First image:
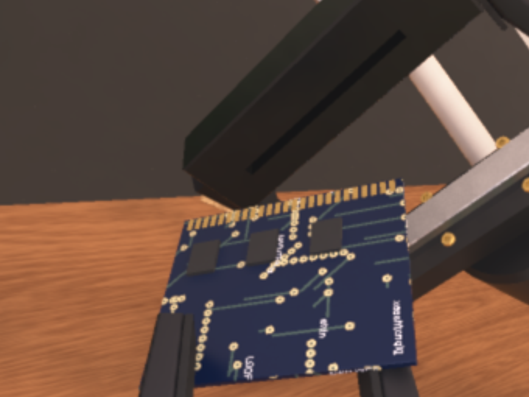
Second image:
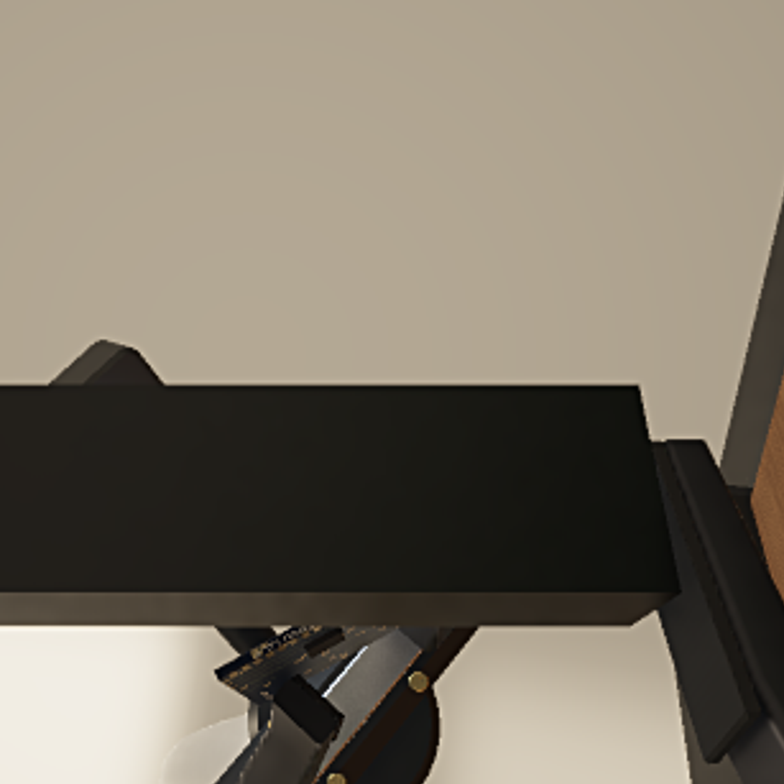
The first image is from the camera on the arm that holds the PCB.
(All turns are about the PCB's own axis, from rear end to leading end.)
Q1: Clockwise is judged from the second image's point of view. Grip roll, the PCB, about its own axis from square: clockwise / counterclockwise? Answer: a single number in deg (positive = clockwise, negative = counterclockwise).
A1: 21

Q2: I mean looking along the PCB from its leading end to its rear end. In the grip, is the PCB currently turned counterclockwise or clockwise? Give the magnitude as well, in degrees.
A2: clockwise, 21°

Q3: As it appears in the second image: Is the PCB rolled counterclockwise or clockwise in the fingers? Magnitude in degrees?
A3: clockwise, 21°

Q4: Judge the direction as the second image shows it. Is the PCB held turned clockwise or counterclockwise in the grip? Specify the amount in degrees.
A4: clockwise, 21°

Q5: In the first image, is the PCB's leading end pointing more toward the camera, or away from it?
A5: away
